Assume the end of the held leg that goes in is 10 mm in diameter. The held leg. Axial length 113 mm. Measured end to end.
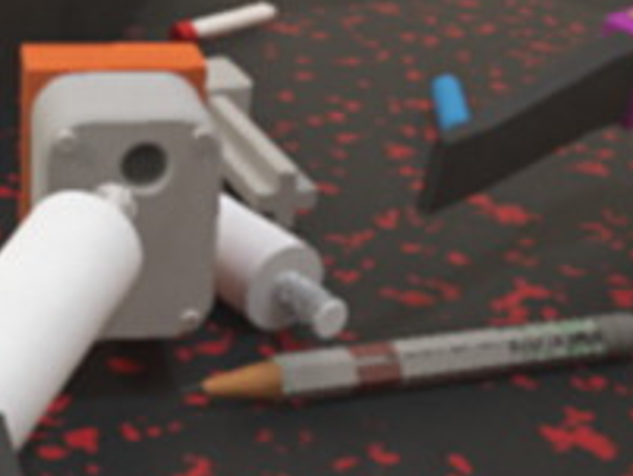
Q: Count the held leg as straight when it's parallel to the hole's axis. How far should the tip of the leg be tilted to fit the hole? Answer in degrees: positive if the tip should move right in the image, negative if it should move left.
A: -27°
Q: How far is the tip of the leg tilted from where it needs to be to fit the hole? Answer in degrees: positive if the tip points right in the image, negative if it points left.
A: +27°
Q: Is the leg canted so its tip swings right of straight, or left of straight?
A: Right
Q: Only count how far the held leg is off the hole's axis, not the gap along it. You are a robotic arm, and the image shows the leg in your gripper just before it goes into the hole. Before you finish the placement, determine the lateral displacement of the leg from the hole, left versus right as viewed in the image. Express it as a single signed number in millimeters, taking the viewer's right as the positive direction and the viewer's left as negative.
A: -8.9 mm
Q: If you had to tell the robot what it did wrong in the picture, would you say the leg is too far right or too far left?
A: I'd say it's too far left.
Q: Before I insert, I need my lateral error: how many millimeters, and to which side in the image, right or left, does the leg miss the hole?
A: 8.9 mm, left
